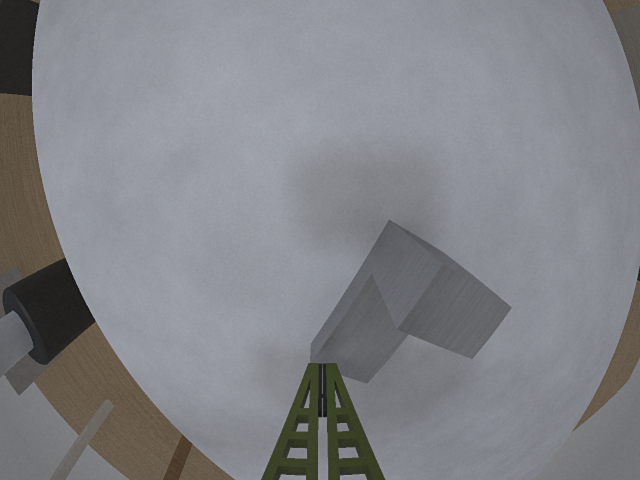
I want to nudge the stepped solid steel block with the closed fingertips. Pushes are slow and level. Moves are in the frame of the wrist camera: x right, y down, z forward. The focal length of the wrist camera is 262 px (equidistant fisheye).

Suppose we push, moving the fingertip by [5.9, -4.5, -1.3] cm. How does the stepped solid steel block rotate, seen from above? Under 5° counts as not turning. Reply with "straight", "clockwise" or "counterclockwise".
counterclockwise

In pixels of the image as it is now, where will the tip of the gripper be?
[461, 272]

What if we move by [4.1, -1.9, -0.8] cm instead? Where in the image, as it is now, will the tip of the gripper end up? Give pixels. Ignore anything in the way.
[417, 331]

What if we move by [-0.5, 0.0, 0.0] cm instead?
[312, 366]

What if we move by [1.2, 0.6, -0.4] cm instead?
[348, 381]

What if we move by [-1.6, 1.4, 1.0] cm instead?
[291, 380]
